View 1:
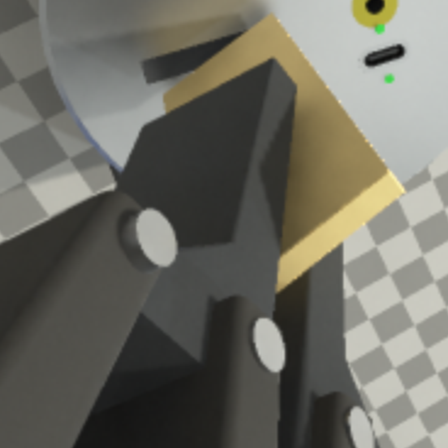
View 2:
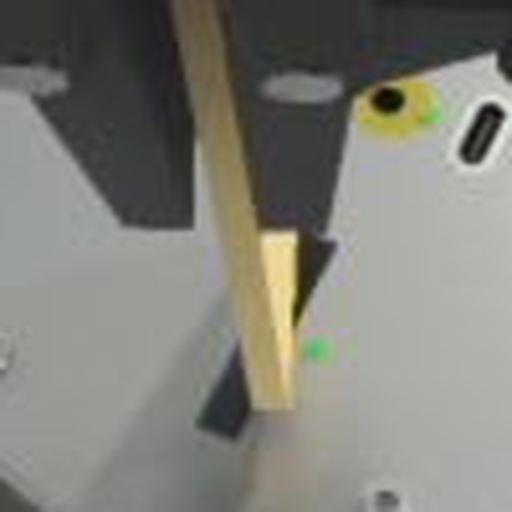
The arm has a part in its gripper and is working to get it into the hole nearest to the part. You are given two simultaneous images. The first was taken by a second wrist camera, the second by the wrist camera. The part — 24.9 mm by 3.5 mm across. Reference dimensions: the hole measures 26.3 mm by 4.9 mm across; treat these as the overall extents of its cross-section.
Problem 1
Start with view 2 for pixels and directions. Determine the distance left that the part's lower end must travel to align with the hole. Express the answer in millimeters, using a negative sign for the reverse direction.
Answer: +1.0
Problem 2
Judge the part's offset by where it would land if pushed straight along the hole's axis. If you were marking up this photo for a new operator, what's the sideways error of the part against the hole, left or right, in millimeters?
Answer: Right, 1.0 mm
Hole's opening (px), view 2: [267, 332]
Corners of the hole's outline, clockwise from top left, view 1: [139, 61], [277, 21], [283, 44], [147, 85]
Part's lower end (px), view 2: [276, 305]
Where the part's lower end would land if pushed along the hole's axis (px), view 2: [277, 324]
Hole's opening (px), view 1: [213, 52]
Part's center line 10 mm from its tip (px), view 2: [267, 248]
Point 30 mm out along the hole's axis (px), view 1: [240, 120]
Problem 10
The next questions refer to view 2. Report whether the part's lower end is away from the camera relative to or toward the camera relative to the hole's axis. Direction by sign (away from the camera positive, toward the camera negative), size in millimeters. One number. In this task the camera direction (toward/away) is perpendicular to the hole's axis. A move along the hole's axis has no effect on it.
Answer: +0.9
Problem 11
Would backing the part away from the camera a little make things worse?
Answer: Yes
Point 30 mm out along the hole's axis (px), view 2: [253, 151]
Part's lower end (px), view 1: [223, 60]
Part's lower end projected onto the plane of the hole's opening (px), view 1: [220, 53]
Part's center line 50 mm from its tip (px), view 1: [275, 183]
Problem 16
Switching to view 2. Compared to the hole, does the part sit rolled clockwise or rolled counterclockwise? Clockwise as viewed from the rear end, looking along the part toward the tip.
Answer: Counterclockwise
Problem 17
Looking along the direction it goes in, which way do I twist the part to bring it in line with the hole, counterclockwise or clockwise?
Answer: Twist it 22° clockwise.
